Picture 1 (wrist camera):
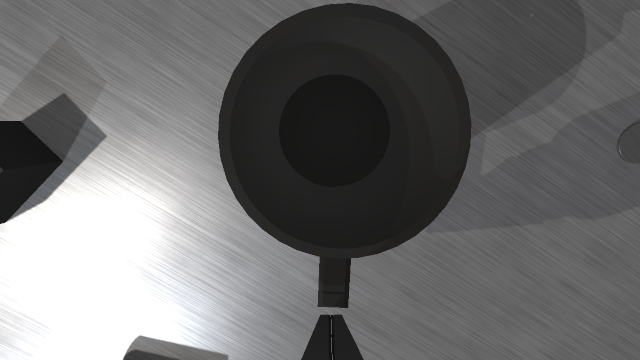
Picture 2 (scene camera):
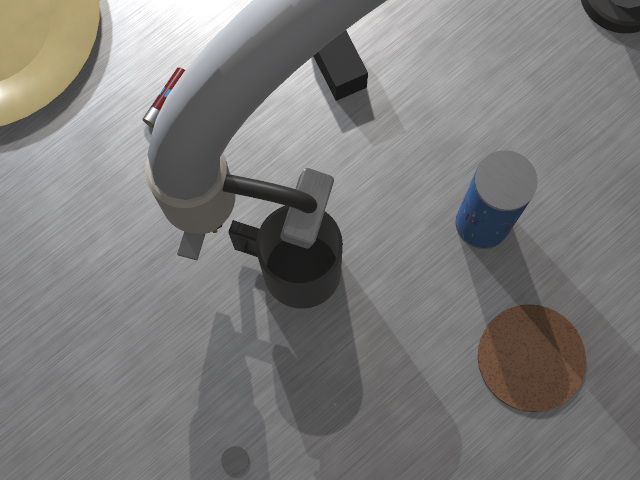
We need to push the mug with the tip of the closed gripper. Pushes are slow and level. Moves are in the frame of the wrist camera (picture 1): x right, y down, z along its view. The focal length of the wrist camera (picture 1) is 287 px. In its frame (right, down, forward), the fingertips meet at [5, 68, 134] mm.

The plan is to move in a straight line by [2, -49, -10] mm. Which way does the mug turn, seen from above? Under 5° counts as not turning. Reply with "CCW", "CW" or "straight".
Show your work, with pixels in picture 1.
The push goes from [331, 325] to [335, 223].
In picture 1, it goes mostly up.
The center of mass is at [335, 147]. Projected to the push's height, it's at [338, 152].
The push's line passes through the center of mass.
Pushing up, through the center of mass, slides it with almost no turn.
Answer: straight
